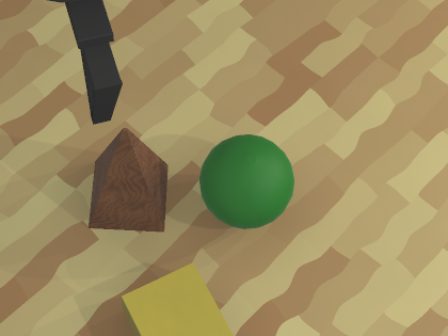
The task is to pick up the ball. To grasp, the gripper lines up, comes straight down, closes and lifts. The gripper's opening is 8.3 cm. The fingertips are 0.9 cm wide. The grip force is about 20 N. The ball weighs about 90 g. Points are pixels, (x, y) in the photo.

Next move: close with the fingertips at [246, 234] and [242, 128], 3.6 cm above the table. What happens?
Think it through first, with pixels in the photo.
Way in: clear.
The fingers overlap it by 3.0 cm from their tips.
Width at the pads: 6.5 cm
Once gripped, the pads press on it about 10° from head-on.
Weight: about 90 g
Center of mass: [246, 181], 0.2 cm horizontally from the middle of where it's gripped
The pads can hold that.
Answer: It's held firmly, and lifts cleanly.
